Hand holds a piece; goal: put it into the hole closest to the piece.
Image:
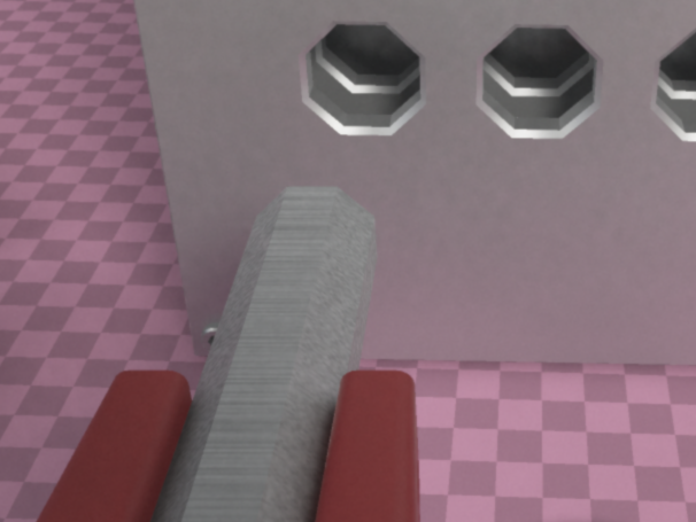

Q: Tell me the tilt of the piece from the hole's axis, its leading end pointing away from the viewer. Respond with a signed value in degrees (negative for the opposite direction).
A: 1
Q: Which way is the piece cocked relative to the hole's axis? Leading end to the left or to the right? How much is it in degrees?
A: 0 degrees
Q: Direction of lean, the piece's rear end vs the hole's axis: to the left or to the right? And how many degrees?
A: 0 degrees
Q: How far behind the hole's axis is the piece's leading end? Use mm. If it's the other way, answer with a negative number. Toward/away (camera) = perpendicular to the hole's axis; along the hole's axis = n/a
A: 8
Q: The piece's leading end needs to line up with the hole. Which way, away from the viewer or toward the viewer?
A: toward
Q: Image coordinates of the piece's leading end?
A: (317, 236)
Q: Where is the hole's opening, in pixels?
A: (363, 79)
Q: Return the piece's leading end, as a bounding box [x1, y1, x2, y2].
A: [257, 186, 376, 284]
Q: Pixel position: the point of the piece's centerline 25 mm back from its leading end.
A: (289, 347)
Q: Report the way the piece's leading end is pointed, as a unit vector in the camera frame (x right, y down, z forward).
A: [0.00, -0.53, 0.85]
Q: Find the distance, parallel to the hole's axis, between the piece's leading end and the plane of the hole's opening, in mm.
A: 34 mm
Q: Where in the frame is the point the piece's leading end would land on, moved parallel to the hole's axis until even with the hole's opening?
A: (347, 122)
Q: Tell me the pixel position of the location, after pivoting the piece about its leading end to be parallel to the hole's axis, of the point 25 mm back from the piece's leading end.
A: (287, 350)
